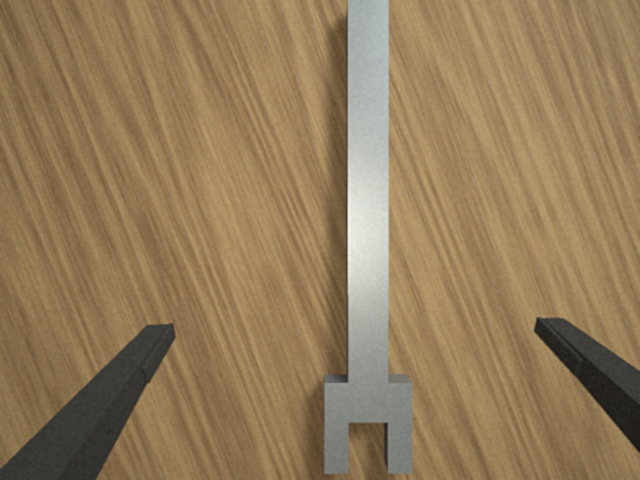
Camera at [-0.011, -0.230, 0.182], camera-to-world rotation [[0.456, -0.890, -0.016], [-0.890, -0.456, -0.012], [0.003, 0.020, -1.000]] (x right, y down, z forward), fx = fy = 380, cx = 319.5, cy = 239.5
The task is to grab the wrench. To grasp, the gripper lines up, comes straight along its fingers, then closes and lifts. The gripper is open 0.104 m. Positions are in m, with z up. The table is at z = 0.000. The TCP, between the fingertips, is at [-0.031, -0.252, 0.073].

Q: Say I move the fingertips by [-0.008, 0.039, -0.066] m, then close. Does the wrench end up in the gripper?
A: No

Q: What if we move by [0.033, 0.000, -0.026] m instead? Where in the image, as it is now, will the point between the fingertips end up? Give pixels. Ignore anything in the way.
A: [390, 226]

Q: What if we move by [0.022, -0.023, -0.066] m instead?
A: [406, 272]

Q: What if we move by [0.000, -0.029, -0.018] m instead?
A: [426, 352]

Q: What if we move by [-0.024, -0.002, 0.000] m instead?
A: [323, 404]

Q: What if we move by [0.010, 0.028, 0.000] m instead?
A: [284, 253]

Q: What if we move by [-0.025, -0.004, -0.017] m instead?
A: [325, 385]

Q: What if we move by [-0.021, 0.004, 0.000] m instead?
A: [309, 386]
